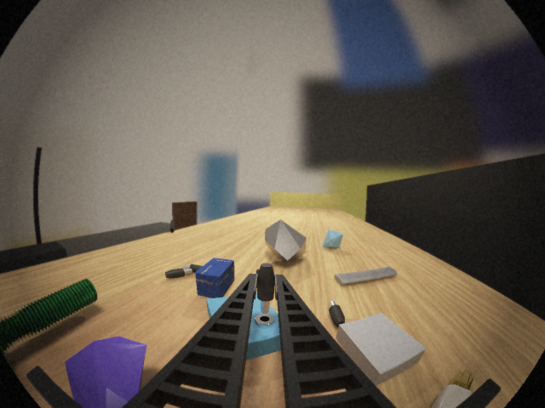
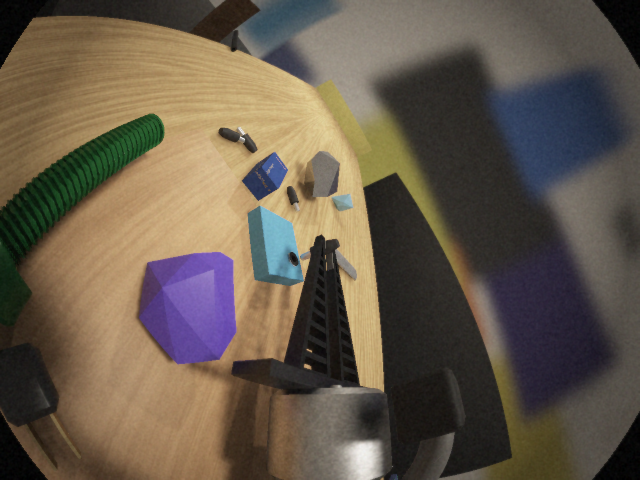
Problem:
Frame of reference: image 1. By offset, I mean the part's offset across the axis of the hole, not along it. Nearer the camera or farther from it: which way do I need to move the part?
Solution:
Farther from it.

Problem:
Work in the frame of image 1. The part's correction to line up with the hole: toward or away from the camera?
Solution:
Away

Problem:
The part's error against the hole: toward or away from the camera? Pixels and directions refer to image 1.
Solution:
Toward
